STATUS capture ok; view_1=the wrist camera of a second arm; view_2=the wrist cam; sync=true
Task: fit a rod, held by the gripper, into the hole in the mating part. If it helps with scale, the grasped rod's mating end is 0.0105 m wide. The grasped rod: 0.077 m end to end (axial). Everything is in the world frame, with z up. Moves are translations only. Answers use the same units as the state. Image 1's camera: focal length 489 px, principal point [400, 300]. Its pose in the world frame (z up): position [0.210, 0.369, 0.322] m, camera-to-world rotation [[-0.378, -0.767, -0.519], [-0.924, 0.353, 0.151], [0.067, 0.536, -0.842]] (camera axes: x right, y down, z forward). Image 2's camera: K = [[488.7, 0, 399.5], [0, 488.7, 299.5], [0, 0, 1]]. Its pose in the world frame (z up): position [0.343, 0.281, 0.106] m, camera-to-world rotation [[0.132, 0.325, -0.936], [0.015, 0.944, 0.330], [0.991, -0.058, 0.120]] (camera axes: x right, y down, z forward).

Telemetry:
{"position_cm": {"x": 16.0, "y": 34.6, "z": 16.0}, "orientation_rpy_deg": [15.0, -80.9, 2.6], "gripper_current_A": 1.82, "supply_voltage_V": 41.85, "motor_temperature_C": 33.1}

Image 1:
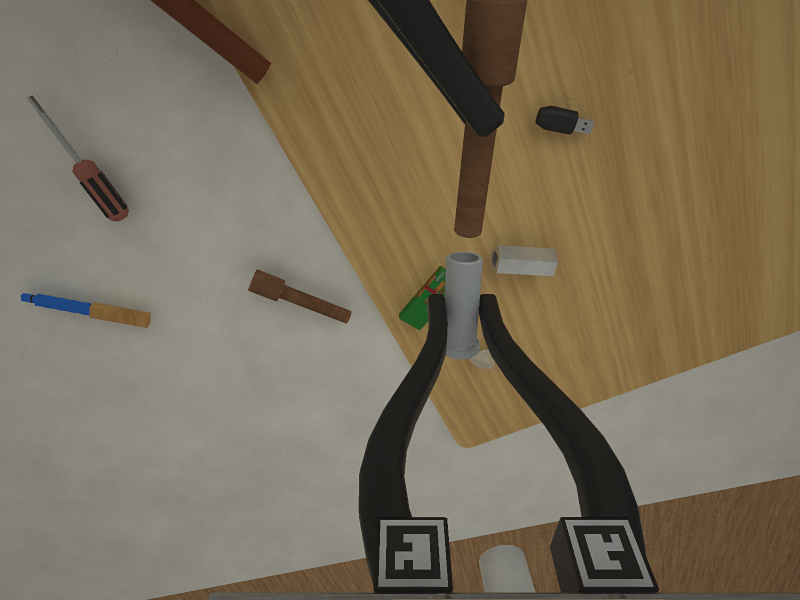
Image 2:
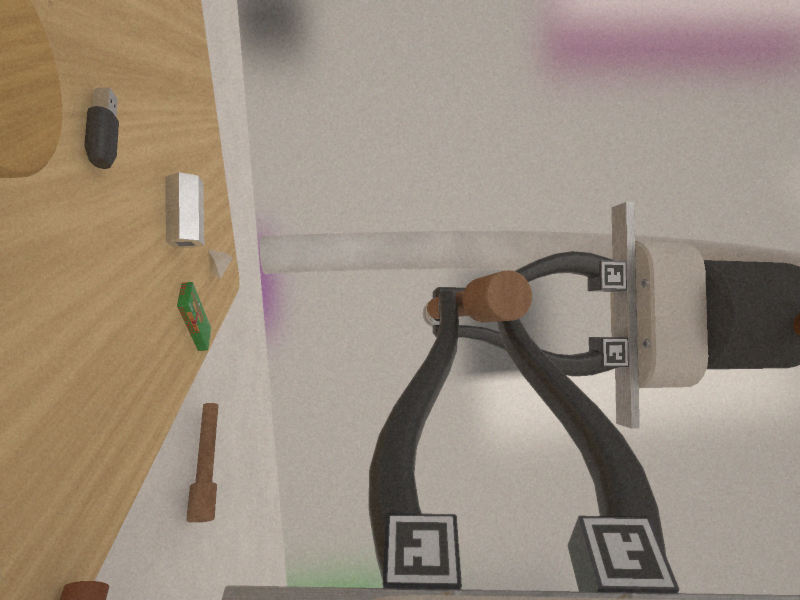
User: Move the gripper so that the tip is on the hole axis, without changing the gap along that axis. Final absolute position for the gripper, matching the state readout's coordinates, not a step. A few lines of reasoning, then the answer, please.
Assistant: Now at {"x": 16.0, "y": 34.6, "z": 16.0}
Move by {"x": 0.1, "y": 0.1, "z": 0.2}
x: 16.0 + 0.1 = 16.1
y: 34.6 + 0.1 = 34.7
z: 16.0 + 0.2 = 16.2
Final answer: {"x": 16.1, "y": 34.7, "z": 16.2}

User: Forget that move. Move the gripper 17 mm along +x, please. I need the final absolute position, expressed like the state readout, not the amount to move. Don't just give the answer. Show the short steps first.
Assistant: Now at {"x": 16.0, "y": 34.6, "z": 16.0}
Move by {"x": 1.7, "y": 0.0, "z": 0.0}
x: 16.0 + 1.7 = 17.7
y: 34.6 + 0.0 = 34.6
z: 16.0 + 0.0 = 16.0
Final answer: {"x": 17.7, "y": 34.6, "z": 16.0}
